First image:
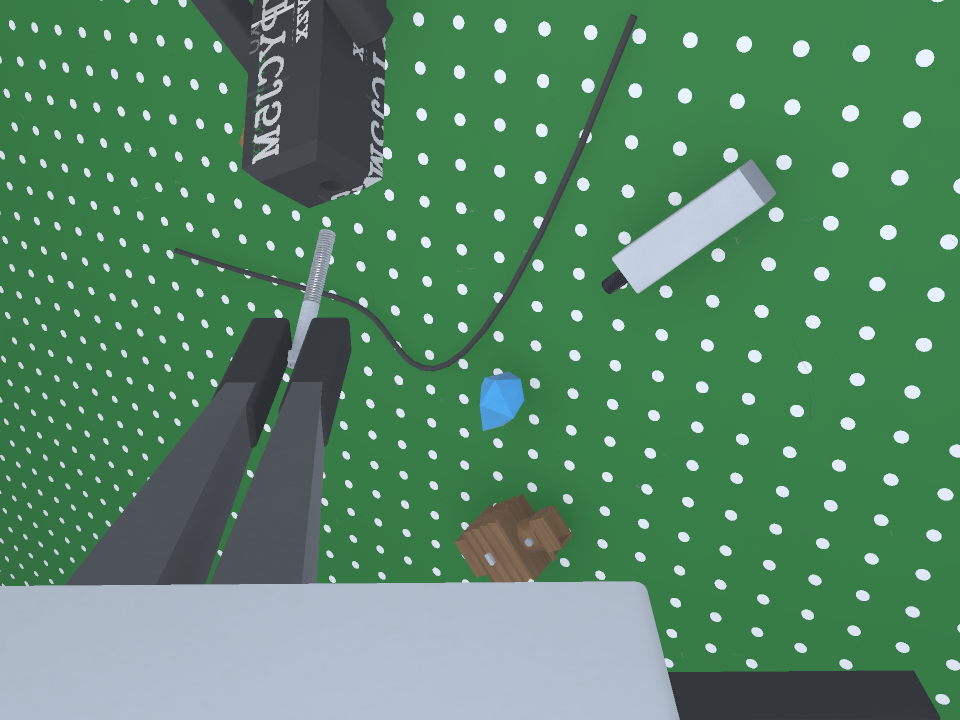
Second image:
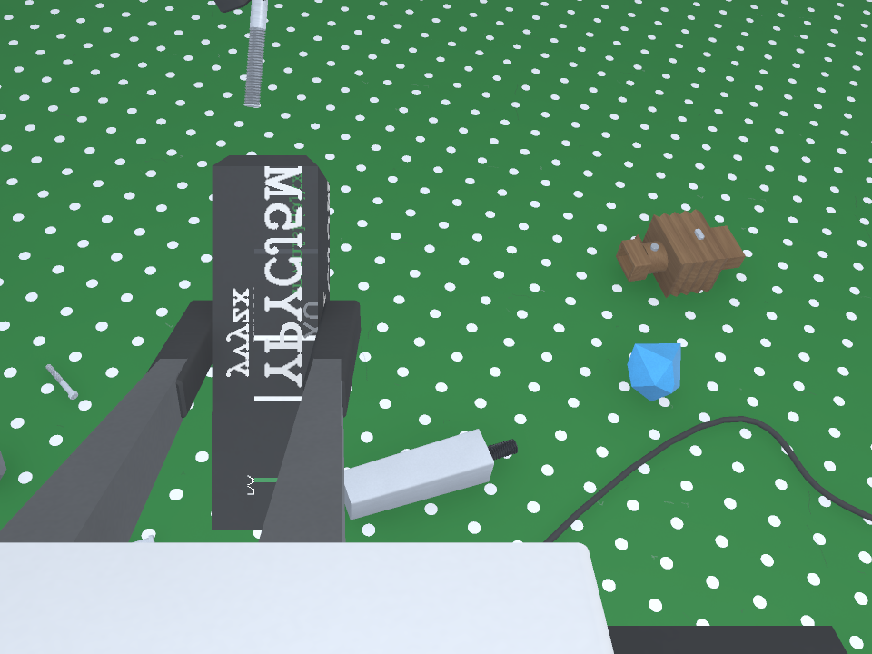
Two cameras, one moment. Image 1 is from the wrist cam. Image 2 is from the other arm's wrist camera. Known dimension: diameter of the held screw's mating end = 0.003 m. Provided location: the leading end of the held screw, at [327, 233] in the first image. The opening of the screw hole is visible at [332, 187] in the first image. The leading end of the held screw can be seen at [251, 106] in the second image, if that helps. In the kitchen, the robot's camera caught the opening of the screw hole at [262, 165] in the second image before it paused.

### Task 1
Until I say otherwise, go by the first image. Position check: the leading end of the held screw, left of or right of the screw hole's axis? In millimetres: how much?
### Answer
0 mm
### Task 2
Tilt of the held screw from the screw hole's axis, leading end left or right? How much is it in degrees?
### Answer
right, 10°
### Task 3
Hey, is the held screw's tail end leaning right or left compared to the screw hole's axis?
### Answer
left
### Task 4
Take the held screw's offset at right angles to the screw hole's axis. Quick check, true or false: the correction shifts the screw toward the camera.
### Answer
False
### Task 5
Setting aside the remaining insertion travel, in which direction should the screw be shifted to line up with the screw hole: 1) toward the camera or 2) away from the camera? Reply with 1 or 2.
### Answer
2
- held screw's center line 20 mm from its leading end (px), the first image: [303, 336]
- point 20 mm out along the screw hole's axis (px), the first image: [328, 289]
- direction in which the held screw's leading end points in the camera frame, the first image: [0.16, -0.93, 0.33]
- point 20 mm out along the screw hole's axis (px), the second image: [262, 59]
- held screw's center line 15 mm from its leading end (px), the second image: [258, 22]
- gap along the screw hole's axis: 10 mm
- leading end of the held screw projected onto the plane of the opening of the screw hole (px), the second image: [251, 162]
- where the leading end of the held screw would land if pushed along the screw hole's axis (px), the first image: [330, 179]
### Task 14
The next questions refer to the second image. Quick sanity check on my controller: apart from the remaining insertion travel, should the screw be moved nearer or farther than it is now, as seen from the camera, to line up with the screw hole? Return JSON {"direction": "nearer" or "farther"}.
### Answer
{"direction": "farther"}
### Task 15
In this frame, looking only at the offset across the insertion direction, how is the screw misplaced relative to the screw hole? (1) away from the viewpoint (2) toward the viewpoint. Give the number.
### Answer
2
